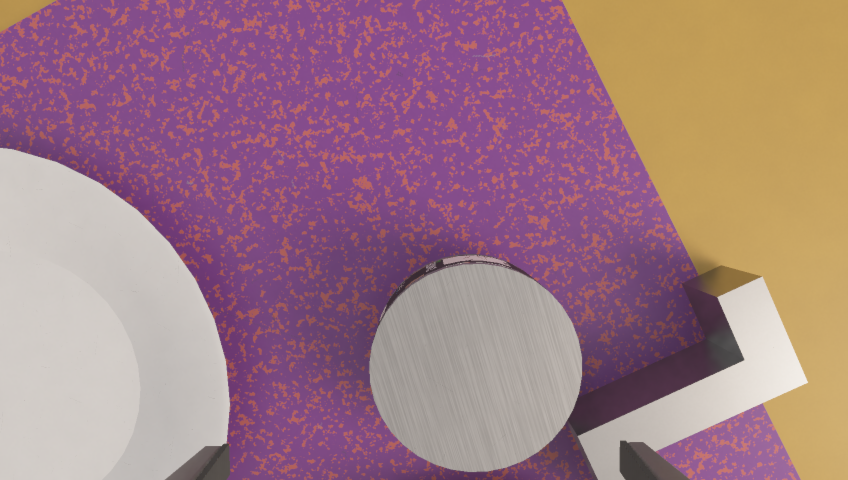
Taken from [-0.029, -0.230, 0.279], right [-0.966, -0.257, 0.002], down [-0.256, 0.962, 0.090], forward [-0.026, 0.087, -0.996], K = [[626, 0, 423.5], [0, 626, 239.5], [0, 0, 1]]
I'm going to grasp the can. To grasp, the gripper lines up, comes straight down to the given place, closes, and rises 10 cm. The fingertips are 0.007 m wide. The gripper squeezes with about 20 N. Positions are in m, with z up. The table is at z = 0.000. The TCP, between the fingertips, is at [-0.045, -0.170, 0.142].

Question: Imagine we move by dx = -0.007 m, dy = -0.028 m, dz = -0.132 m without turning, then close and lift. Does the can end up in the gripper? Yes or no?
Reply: No

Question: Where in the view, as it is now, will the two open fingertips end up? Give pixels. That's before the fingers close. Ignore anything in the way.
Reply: [353, 268] and [556, 266]

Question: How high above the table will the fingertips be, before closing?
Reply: 0.010 m

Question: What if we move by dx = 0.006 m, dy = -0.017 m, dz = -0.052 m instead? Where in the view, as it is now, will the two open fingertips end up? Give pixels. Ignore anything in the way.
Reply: [274, 326] and [562, 324]

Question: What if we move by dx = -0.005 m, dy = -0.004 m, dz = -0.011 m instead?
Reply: [267, 429] and [629, 426]

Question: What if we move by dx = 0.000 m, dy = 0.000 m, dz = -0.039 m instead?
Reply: [271, 399] and [576, 396]

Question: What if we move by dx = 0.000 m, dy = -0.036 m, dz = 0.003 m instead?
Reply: [264, 308] and [671, 304]

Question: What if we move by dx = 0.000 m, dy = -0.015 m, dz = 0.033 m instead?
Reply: [191, 463] and [702, 458]

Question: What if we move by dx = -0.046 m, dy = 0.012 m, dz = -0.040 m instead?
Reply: [414, 476] and [714, 473]
